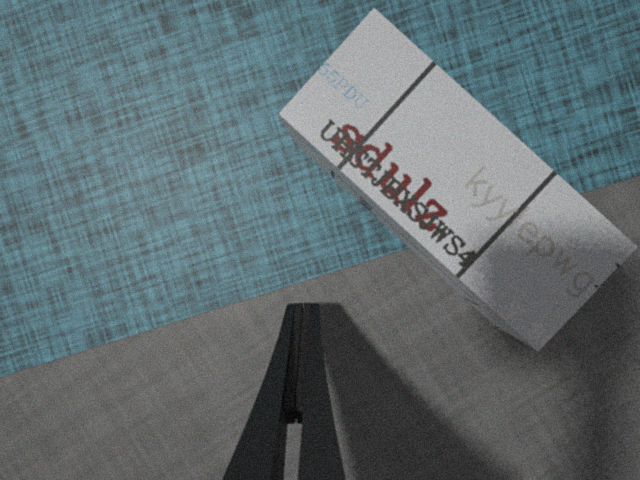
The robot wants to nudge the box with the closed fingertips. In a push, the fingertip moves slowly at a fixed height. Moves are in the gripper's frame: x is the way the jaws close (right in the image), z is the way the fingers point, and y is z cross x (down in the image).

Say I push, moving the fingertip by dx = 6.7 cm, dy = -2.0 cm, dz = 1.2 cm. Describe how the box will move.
It slides, and turns counterclockwise by about 35° (seen from above).

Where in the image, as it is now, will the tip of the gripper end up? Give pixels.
(541, 223)

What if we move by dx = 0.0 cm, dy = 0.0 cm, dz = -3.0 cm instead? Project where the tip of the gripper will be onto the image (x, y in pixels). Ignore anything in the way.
(297, 393)
